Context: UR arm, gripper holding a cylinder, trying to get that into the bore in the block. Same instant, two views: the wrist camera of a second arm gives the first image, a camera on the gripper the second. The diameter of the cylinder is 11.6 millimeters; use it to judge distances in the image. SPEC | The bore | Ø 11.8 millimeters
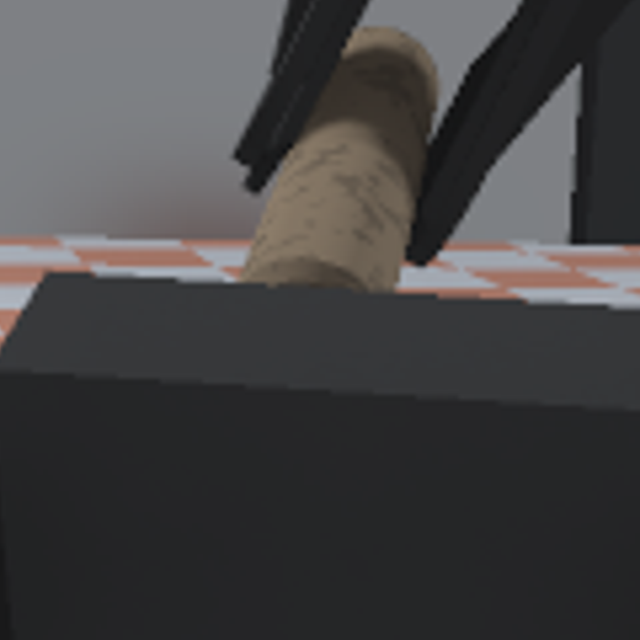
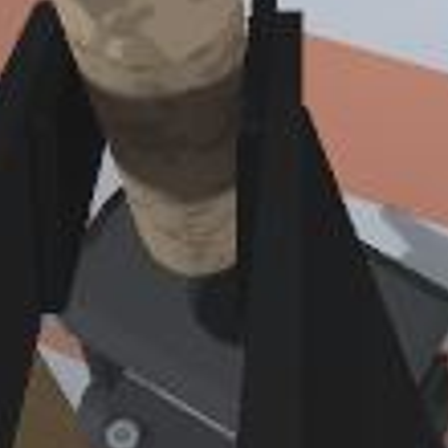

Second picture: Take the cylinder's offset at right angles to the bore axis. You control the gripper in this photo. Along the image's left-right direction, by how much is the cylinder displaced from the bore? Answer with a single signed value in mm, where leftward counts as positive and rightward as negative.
+4.0 mm

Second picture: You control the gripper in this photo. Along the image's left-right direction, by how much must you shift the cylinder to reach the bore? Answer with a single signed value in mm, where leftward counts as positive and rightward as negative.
-4.0 mm

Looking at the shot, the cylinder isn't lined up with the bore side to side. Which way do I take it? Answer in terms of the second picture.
Right

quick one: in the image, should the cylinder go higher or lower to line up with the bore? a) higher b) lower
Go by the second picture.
b
